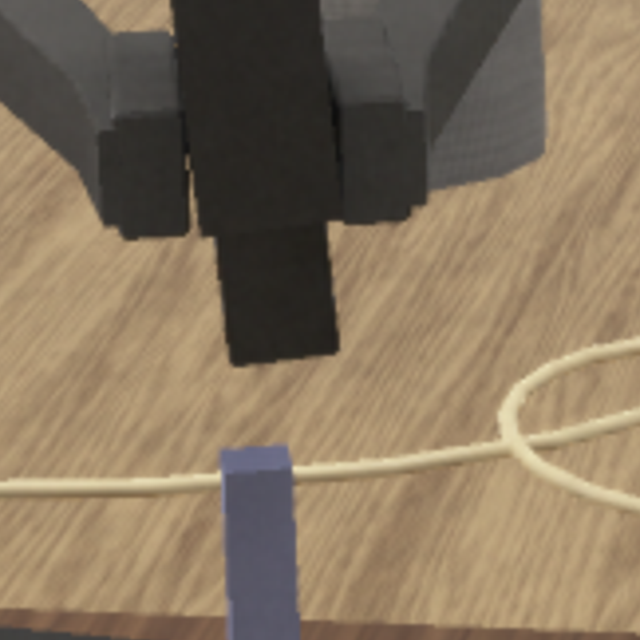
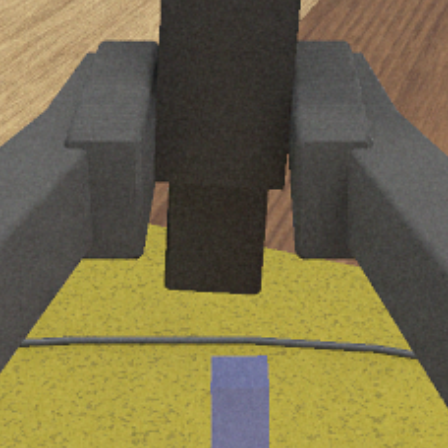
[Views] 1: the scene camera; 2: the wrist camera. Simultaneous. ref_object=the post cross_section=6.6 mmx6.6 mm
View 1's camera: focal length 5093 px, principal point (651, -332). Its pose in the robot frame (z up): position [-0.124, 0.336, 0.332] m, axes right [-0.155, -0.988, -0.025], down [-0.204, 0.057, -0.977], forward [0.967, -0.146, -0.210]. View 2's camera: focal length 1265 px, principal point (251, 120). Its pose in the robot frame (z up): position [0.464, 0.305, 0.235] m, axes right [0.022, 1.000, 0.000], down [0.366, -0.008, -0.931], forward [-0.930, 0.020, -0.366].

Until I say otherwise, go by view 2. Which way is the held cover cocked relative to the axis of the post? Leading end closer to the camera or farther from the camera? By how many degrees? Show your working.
If it were straight, the held cover would be seen about 62° from end-on
It's seen about 62° from end-on
Its top leans 62 - 62 = 0°
Answer: 0°

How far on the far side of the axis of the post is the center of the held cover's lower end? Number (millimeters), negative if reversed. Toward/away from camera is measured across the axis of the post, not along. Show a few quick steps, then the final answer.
View 2: leading end at (213, 270), post at (239, 371)
View 1: leading end at (282, 343), post at (256, 458)
Let g be the gap along the axis, d the offset away from view 2's camera, and s the offset to the right in view 2
s ≈ -2.9 mm
In view 2 it looks 11.1 mm out along the axis: 0.84 g + 0.54 d + 0.01 s = 11.1
In view 1 it looks 10.7 mm out along the axis: 0.94 g - 0.35 d - 0.02 s = 10.7
Solving: g = 12.0 mm, d = 1.9 mm
Answer: 1.9

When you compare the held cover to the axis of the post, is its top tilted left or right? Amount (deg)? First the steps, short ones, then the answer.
Leading end at (213, 270)
20 mm back along its center line: (223, 104)
If it were straight, that would be at (211, 103)
The difference has a component of 12.6 px right
At about 9.36 px/mm, that's 12.6 / 9.36 = 1.3 mm
Its top leans asin(1.3 / 20) = 4° that way, so its leading end points left
Answer: right, 4°

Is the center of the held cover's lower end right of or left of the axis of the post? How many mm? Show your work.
Leading end at (213, 270), post at (239, 371)
Gap along the axis ≈ 12.1 mm
Pushed straight on, it lands at (214, 363)
Its miss has a component of 25.0 px left
Scale that way ≈ 8.66 px/mm
Offset = 25.0 / 8.66 = 2.9 mm
Answer: left, 2.9 mm
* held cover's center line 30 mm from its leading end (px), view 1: (248, 43)
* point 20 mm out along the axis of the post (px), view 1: (247, 260)
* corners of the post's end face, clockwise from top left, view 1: (219, 449), (287, 444), (293, 468), (224, 473)
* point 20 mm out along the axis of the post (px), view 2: (238, 213)
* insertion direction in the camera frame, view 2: [0.00, 0.93, 0.37]
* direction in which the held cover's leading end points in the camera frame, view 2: [-0.07, 0.93, 0.36]
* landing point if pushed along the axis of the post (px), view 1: (287, 462)

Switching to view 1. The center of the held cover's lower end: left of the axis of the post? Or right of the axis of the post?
right

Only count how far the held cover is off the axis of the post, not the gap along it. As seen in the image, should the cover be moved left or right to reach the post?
Left
